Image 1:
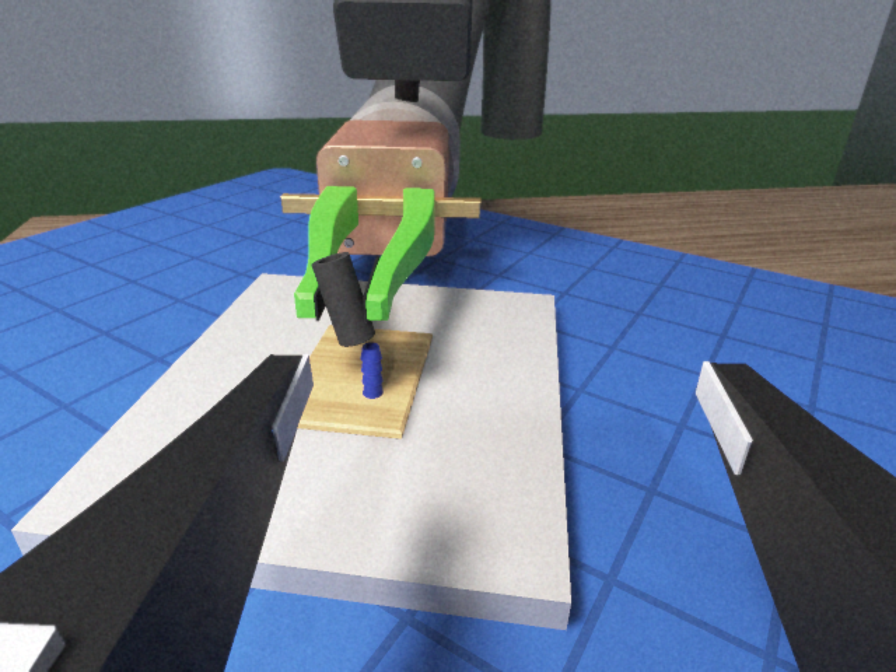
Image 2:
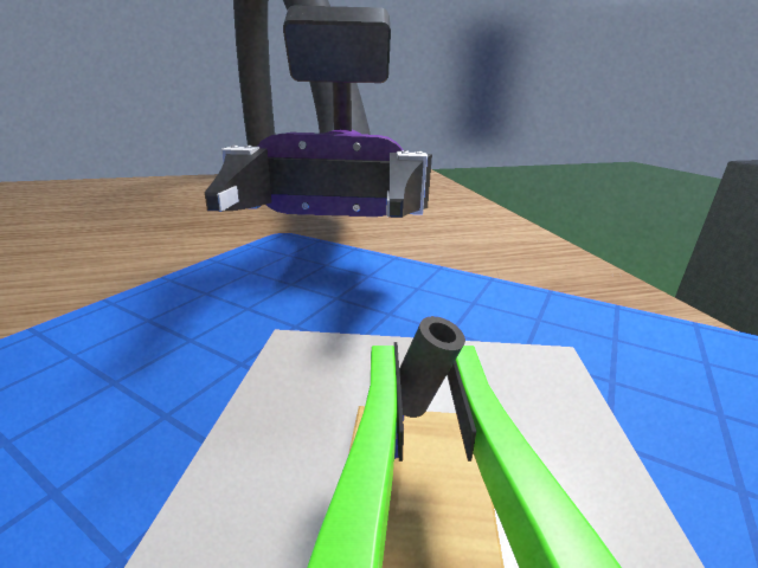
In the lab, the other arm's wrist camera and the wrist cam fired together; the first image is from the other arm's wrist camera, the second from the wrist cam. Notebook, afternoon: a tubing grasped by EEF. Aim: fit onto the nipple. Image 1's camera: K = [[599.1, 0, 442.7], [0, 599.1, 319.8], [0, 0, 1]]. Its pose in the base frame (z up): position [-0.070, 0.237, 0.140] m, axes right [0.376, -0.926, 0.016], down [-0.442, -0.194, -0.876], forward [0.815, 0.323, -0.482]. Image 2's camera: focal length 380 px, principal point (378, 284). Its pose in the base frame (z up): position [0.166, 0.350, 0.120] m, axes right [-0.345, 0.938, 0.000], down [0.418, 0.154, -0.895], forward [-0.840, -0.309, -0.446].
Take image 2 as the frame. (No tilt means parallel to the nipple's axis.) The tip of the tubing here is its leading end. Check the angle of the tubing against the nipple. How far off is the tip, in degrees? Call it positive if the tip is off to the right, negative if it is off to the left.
-17°
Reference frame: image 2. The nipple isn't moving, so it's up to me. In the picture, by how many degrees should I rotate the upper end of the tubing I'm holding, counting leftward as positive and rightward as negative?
17°
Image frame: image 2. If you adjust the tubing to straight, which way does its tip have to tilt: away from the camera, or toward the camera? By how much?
Toward the camera, 7 degrees
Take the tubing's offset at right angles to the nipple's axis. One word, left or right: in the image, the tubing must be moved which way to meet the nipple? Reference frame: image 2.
left
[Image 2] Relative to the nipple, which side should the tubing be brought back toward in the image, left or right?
Left
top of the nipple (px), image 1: (370, 346)
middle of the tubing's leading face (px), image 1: (357, 338)
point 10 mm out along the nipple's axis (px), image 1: (369, 320)
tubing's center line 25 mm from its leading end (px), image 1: (333, 269)
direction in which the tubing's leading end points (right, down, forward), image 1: [0.26, 0.91, 0.33]
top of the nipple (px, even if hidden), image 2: (393, 406)
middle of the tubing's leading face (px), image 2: (407, 400)
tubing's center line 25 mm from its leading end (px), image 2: (437, 342)
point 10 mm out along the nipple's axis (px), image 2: (393, 381)
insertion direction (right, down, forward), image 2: [0.00, 0.90, 0.45]
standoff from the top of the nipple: 2.8 mm
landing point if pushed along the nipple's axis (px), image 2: (407, 406)
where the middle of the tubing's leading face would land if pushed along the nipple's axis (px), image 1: (357, 345)
